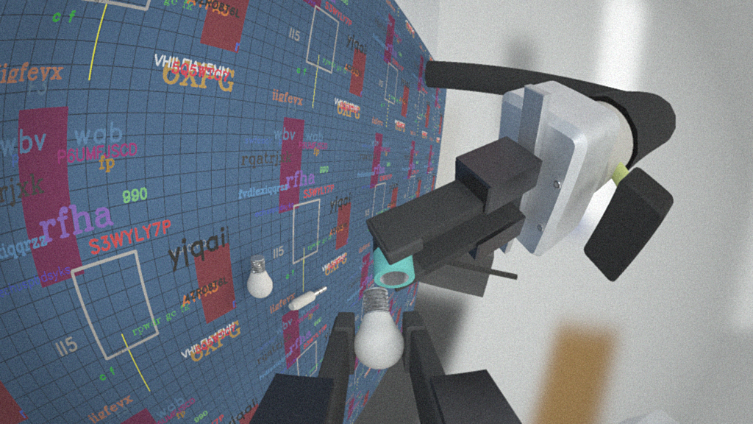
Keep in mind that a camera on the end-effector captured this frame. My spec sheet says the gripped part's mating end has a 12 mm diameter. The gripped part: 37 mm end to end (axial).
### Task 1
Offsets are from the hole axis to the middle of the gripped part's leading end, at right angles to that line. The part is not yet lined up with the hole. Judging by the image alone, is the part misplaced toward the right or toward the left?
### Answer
Toward the left
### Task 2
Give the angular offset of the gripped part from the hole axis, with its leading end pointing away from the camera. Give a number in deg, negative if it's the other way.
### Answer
-6.9
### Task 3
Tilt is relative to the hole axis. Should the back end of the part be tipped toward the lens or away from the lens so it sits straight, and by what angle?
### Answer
Toward the lens, 6.9°
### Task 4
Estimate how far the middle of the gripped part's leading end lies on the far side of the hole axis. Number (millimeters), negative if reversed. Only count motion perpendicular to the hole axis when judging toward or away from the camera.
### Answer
9.5
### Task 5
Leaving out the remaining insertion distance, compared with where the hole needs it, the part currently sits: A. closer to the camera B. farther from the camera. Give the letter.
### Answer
B
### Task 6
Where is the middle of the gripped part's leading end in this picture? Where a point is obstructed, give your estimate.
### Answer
(375, 291)
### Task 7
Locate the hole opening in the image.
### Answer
(394, 278)
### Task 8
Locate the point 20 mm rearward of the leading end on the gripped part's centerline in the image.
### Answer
(378, 332)
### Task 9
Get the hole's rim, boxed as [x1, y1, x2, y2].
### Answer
[380, 271, 408, 285]
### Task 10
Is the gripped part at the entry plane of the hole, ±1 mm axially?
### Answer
Yes
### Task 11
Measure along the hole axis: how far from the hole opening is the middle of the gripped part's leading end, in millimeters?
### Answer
0.8 mm
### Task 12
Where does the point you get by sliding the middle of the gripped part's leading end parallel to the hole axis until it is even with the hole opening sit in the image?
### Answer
(375, 289)
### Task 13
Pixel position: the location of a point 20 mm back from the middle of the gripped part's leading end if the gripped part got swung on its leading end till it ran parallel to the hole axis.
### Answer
(376, 331)
